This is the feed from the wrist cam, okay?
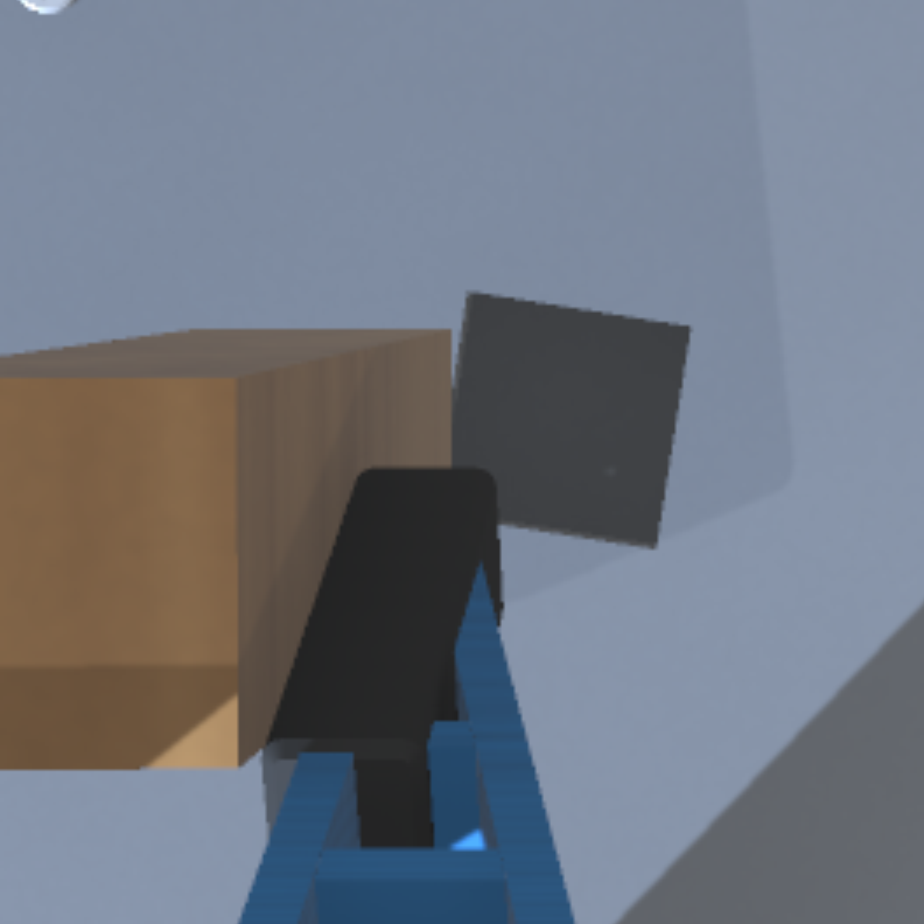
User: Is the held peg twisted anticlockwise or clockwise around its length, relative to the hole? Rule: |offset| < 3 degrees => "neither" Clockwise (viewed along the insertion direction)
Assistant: Anticlockwise
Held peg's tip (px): (321, 459)
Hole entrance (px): (561, 420)
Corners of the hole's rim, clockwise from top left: (467, 290), (691, 326), (656, 549), (432, 514)
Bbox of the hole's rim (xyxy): [432, 290, 691, 549]
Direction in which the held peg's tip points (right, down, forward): [-0.01, -0.04, 1.00]
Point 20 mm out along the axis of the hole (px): (529, 439)

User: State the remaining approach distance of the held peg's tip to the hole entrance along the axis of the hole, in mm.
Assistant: Unclear from nearly end-on: about 35 to 57 mm. A look from the side would settle it.
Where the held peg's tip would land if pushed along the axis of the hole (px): (436, 412)
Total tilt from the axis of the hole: 0 degrees
